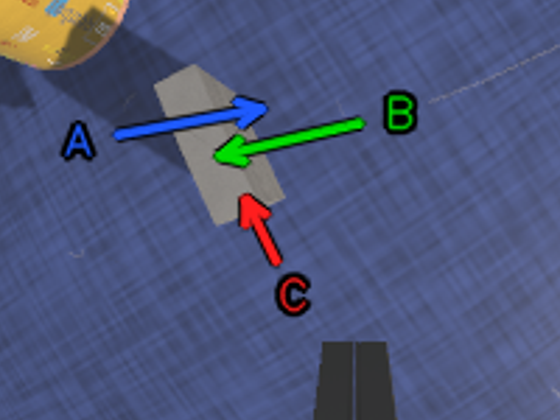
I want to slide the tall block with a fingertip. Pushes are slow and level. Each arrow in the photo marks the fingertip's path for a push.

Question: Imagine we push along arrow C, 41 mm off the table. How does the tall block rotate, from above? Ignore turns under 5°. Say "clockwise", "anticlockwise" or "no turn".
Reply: no turn
